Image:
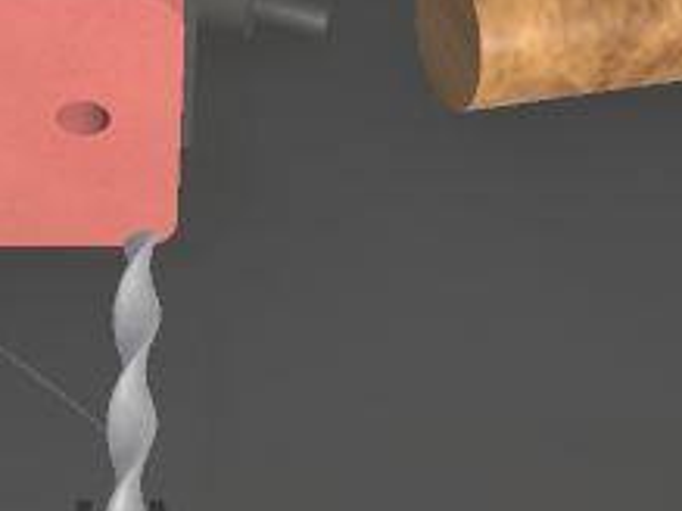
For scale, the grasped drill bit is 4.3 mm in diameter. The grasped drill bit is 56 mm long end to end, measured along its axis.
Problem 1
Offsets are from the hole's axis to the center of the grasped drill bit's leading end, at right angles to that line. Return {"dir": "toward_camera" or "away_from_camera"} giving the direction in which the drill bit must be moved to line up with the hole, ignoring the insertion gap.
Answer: {"dir": "away_from_camera"}
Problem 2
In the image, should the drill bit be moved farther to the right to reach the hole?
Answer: No
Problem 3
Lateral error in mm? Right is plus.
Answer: 6.2 mm
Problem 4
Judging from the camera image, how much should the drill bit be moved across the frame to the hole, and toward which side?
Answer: 6.2 mm toward the left
